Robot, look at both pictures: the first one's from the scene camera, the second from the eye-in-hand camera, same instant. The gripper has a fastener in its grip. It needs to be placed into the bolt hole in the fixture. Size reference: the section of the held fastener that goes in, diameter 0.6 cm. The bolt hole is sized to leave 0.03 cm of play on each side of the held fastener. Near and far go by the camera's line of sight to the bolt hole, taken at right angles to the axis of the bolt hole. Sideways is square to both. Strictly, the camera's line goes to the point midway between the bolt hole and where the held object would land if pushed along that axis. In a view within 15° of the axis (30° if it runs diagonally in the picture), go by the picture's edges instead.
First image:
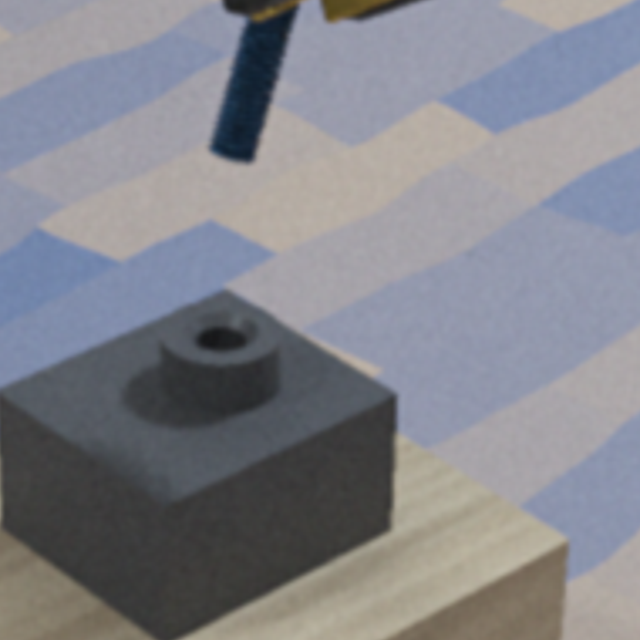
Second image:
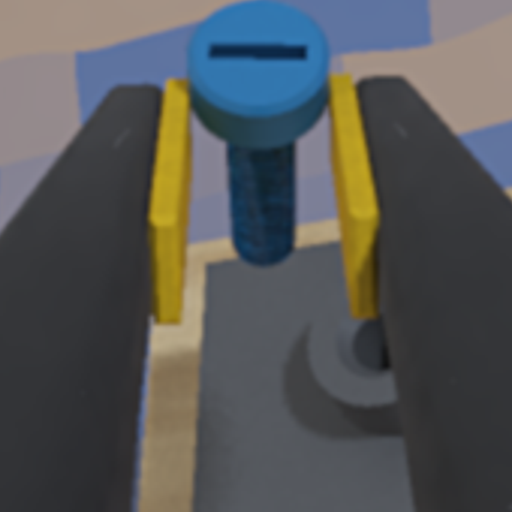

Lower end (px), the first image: (231, 155)
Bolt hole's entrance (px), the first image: (220, 331)
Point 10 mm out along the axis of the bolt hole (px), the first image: (221, 261)
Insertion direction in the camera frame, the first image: [-0.04, 0.81, 0.58]
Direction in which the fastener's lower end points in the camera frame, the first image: [-0.29, 0.89, 0.34]
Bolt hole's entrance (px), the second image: (378, 335)
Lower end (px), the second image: (264, 240)
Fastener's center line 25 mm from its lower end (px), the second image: (259, 79)
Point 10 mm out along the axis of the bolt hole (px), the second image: (345, 288)
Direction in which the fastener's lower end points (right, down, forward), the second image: [0.00, 0.63, 0.78]
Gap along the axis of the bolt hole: 26.6 mm
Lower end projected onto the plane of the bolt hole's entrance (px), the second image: (362, 370)
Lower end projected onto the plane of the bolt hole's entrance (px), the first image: (229, 348)
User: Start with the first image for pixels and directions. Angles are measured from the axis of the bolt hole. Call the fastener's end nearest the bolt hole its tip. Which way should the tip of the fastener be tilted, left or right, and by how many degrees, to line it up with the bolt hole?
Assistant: Right, 15 degrees
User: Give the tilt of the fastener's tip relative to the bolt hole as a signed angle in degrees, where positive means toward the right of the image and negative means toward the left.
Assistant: -15°
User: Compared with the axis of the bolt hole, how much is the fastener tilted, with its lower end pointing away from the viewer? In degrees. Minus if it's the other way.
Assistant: -14
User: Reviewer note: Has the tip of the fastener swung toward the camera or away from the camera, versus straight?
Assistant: The tip has swung 14° toward the camera.
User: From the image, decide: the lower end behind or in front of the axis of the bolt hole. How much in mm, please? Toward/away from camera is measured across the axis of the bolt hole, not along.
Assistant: In front, 3.8 mm
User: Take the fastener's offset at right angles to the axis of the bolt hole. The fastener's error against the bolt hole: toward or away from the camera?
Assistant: Toward
